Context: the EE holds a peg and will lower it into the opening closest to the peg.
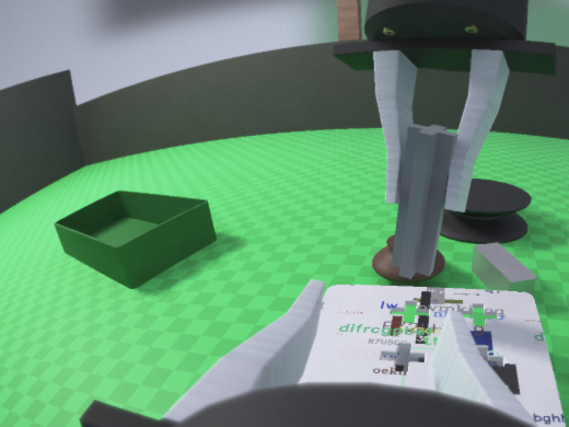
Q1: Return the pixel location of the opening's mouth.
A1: x=410, y=311
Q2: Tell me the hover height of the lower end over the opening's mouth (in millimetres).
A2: 24.8
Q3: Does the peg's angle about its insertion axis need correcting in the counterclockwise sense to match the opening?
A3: Yes.
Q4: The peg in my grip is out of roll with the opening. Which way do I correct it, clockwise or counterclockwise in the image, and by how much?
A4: Counterclockwise, by 16.0°.
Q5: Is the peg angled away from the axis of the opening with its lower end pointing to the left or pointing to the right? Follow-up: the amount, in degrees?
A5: 7.8 deg left
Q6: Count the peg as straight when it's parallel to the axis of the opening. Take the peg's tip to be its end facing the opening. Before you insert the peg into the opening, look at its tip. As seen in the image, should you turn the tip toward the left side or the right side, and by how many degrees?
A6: The right side, 7.8 degrees
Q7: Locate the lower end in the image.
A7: x=412, y=267
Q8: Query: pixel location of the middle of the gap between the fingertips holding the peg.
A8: x=425, y=207
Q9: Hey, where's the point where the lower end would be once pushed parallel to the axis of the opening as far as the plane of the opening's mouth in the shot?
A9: x=412, y=311
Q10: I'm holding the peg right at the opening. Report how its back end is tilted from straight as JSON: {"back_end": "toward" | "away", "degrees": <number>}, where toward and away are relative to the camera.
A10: {"back_end": "toward", "degrees": 3.7}
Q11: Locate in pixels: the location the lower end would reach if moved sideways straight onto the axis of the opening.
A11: x=409, y=267
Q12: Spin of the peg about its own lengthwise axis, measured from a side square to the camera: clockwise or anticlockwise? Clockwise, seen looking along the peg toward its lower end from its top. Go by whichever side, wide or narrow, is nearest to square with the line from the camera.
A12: Clockwise
